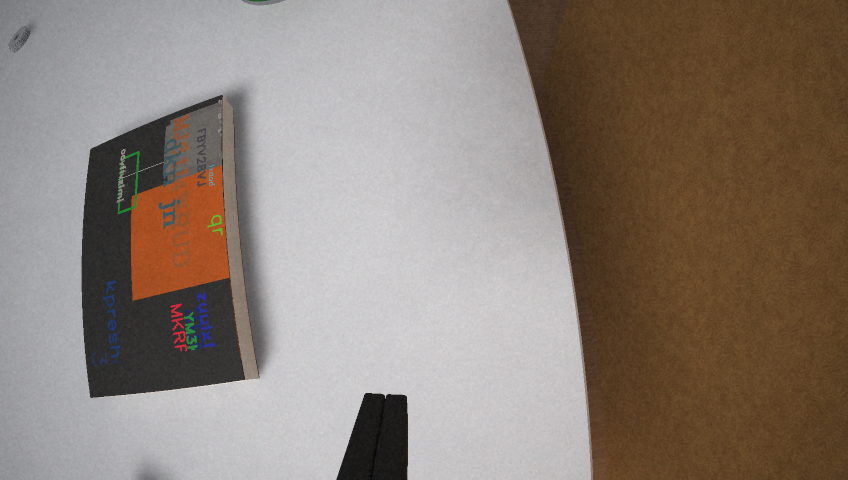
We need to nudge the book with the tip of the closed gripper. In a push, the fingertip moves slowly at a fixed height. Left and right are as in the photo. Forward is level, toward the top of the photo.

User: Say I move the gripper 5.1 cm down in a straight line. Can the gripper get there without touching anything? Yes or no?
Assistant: Yes
